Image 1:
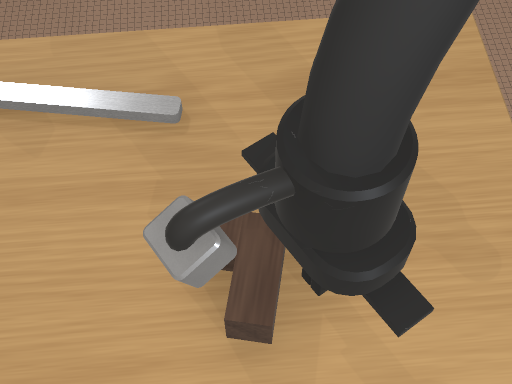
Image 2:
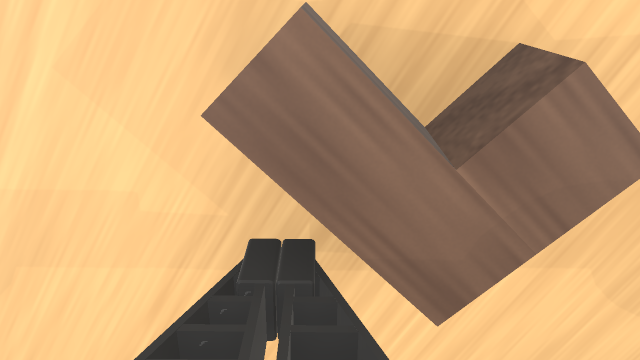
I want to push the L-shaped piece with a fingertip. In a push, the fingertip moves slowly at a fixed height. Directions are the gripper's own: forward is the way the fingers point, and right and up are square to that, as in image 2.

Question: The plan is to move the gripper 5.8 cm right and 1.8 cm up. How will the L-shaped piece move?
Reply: It slides, and turns counterclockwise by about 40° (seen from above).

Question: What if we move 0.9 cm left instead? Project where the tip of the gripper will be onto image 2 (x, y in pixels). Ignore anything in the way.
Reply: [248, 265]

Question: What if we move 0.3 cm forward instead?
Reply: [283, 259]
